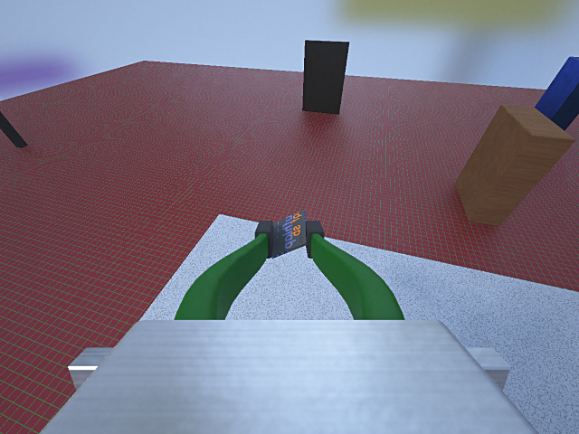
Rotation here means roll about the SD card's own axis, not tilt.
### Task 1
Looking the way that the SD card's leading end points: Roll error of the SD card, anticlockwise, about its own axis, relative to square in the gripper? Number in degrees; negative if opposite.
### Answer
30
